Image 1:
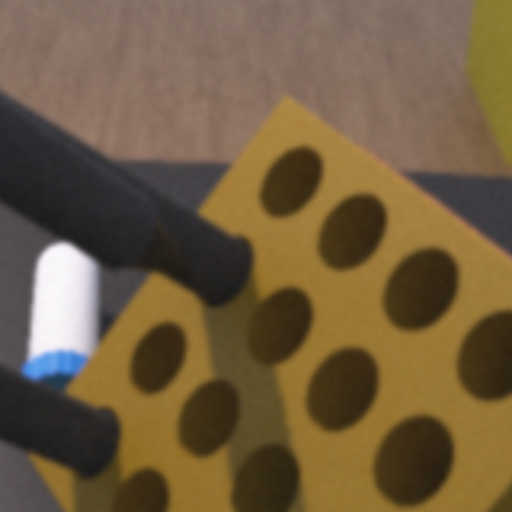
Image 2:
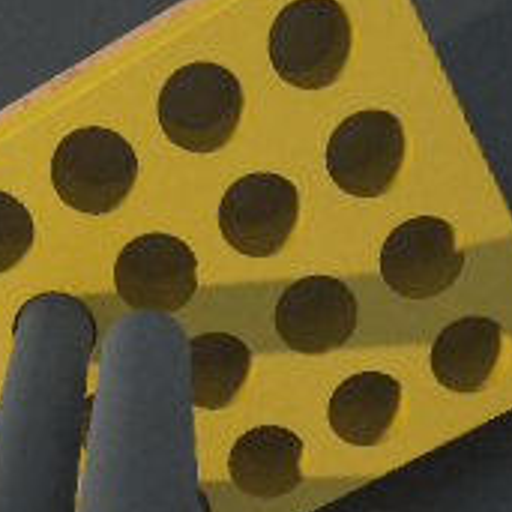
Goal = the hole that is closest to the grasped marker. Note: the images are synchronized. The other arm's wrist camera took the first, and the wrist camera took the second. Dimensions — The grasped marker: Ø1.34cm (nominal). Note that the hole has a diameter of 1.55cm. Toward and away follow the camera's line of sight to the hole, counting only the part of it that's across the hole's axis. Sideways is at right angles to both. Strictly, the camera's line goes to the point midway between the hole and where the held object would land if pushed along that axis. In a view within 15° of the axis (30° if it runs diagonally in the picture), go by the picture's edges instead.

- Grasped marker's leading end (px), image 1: [191, 277]
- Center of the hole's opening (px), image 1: [279, 326]
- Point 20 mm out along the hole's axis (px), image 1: [205, 282]
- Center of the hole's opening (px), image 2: [156, 274]
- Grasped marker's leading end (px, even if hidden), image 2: [147, 322]
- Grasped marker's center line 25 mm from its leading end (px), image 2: [145, 368]
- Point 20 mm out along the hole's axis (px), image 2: [158, 307]
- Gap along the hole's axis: 2.09 cm
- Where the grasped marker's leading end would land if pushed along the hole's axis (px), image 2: [145, 286]
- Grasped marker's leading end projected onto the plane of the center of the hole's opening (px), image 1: [268, 322]
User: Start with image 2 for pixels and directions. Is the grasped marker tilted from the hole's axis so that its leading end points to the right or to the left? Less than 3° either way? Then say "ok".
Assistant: ok
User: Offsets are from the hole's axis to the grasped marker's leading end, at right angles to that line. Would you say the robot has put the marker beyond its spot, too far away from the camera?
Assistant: Yes
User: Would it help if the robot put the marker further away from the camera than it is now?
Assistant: No
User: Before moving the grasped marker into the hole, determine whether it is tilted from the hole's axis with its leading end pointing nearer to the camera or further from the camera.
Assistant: Further
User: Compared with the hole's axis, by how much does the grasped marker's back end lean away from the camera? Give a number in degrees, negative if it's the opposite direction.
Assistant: -2
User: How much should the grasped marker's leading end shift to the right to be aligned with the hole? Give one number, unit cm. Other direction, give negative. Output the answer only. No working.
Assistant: 0.20
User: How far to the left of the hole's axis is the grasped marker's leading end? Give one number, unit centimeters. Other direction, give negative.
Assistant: 0.20
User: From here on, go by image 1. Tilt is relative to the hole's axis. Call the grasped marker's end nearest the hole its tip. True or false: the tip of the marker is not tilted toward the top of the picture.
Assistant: True
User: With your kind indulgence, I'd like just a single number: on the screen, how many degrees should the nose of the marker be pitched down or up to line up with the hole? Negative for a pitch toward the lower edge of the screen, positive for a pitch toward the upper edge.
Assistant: +3°
